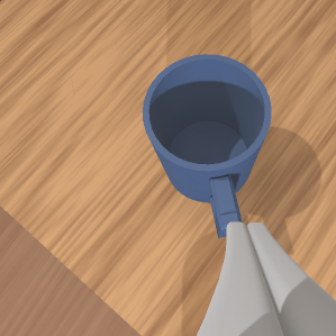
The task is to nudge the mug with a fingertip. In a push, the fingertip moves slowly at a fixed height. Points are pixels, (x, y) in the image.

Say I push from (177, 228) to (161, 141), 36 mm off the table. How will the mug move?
It slides, and turns clockwise by about 30° (seen from above).
